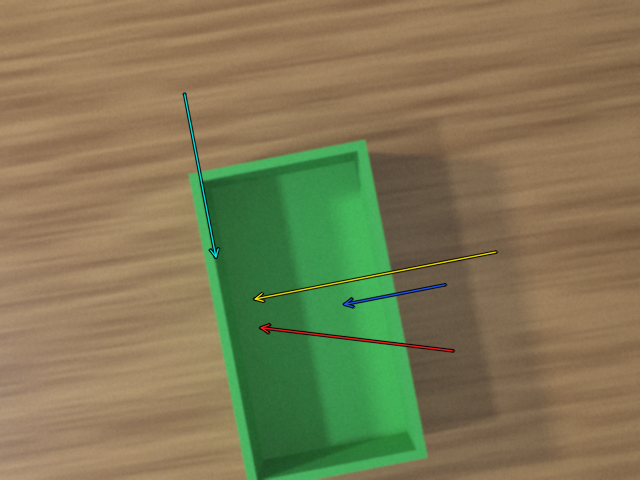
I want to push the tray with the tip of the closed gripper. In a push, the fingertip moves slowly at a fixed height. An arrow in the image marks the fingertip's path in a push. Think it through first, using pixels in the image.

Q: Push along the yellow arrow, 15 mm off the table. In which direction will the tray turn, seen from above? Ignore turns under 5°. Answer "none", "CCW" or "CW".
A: Center of mass: (308, 311)
Path: (495, 252) to (255, 298)
Looking along the push, its line passes 10 mm right of the center of mass.
Pushing on the right turns it counterclockwise.
Answer: CCW
